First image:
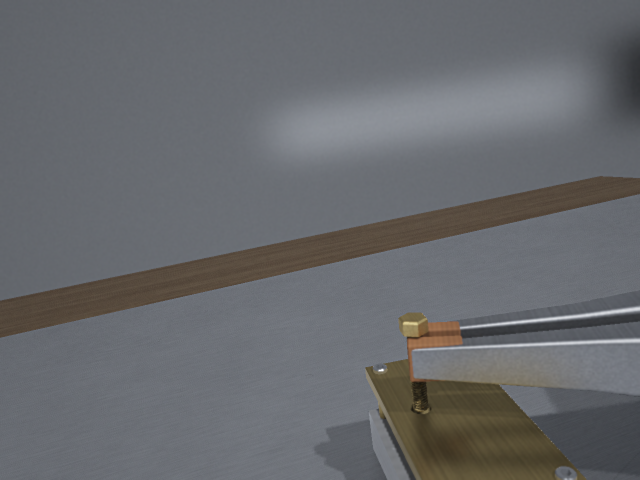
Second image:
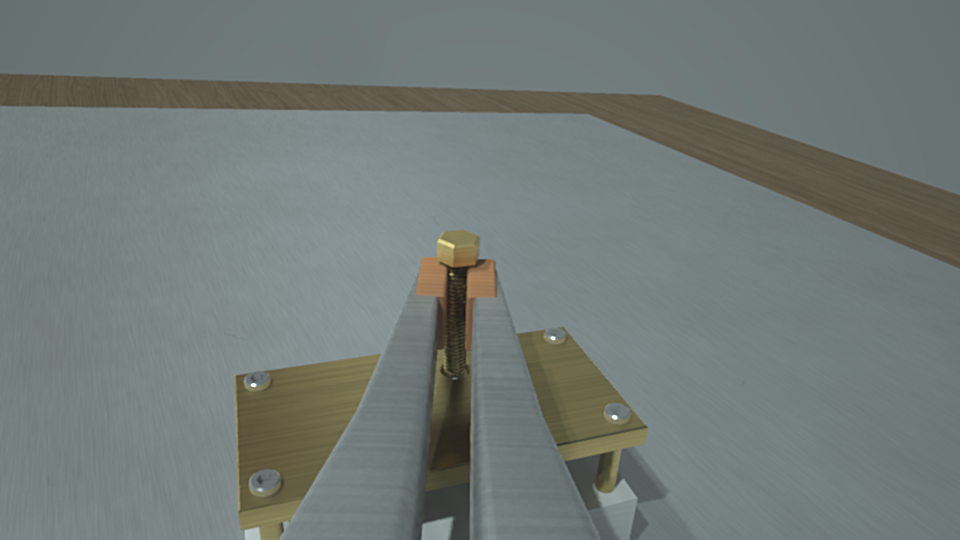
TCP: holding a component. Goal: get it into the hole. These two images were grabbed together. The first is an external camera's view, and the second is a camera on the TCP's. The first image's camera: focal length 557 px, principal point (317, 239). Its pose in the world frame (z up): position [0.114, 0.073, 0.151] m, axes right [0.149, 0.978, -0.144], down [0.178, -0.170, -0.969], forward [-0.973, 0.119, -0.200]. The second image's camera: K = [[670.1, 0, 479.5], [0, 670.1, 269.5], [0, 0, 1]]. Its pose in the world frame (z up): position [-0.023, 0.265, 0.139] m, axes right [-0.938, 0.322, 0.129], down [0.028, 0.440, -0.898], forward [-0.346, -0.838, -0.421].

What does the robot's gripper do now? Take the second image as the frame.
It's lined up and straight, so push it straight in.
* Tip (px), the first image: (420, 407)
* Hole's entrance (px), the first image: (421, 407)
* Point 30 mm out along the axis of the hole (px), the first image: (414, 337)
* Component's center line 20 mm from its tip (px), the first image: (416, 361)
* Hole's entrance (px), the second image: (455, 369)
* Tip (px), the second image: (454, 368)
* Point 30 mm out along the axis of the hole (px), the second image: (458, 268)
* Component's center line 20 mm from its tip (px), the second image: (456, 303)
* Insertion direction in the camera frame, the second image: [-0.04, 0.89, 0.45]
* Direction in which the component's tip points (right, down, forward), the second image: [-0.04, 0.89, 0.45]
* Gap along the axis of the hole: 0.2 mm
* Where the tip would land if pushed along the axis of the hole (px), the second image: (454, 369)
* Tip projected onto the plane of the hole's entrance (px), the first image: (420, 407)
